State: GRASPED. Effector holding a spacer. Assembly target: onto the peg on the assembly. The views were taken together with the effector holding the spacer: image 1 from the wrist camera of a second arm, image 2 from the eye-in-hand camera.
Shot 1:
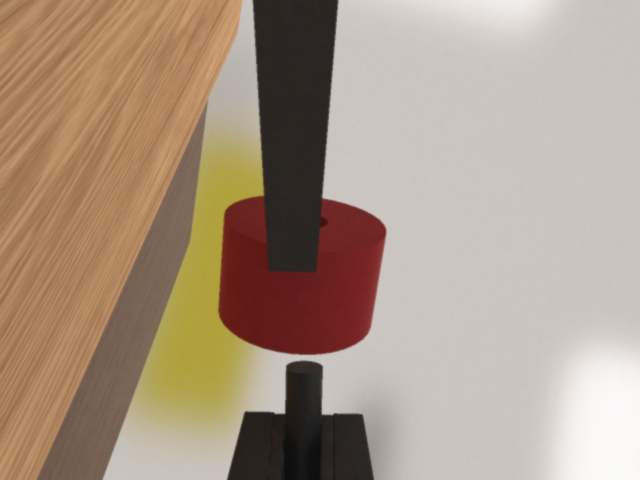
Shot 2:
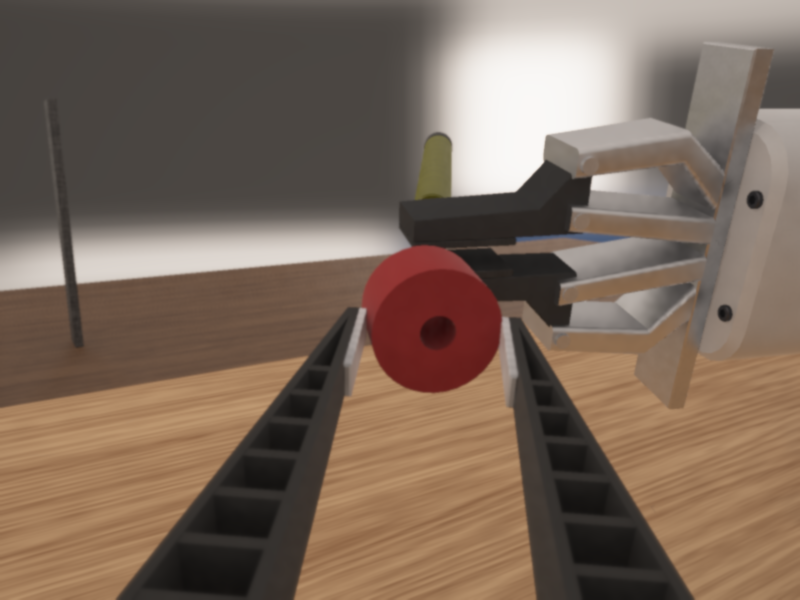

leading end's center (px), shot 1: [295, 314]
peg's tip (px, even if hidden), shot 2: [425, 279]
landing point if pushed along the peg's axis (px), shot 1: [294, 365]
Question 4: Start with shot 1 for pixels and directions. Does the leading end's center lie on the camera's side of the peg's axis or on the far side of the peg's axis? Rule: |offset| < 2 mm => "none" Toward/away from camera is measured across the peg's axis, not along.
none
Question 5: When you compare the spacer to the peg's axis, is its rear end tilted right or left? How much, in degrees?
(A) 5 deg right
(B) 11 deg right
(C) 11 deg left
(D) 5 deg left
A
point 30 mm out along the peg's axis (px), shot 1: [307, 206]
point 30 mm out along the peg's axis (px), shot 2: [420, 335]
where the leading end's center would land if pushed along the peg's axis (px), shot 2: [422, 286]
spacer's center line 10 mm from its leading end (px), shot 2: [429, 318]
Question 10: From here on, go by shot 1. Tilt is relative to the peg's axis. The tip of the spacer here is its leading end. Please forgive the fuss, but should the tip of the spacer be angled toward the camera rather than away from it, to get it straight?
Yes
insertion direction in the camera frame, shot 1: [-0.02, 0.99, 0.14]
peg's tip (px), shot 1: [304, 366]
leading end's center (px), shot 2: [421, 303]
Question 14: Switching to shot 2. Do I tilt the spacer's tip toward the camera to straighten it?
Yes.
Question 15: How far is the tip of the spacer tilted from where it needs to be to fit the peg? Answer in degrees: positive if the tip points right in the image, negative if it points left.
-13°
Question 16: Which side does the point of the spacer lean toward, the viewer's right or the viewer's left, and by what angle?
The viewer's left, 13°
